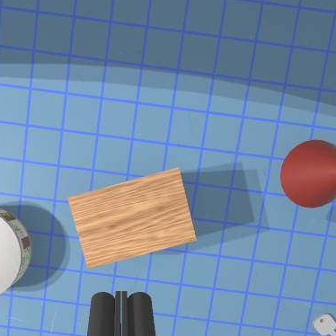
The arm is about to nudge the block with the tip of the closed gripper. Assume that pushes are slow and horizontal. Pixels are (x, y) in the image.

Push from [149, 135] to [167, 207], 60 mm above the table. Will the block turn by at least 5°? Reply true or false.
true
